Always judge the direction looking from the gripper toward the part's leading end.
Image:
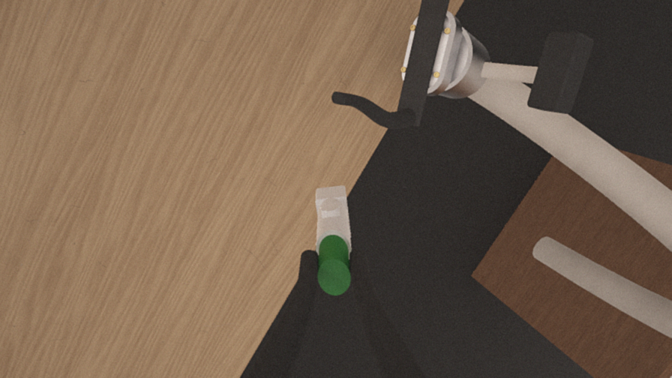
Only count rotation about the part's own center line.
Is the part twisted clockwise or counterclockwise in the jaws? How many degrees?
6 degrees counterclockwise
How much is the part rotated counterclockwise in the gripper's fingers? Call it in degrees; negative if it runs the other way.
6
